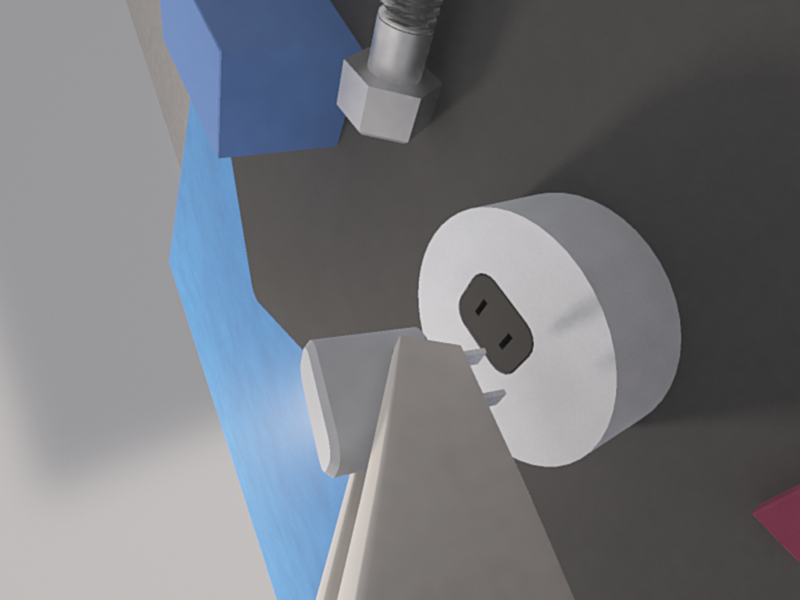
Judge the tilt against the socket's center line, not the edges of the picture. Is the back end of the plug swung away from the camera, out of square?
Yes
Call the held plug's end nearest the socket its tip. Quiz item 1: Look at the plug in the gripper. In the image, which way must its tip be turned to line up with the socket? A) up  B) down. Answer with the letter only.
A
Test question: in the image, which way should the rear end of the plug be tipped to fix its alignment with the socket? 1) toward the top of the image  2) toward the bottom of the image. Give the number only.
2
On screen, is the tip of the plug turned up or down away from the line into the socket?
down
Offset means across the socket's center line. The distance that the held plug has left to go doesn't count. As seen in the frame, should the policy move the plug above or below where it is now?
Above
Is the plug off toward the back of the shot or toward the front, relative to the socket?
Toward the front
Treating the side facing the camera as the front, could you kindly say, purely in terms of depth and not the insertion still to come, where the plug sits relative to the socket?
In front of it
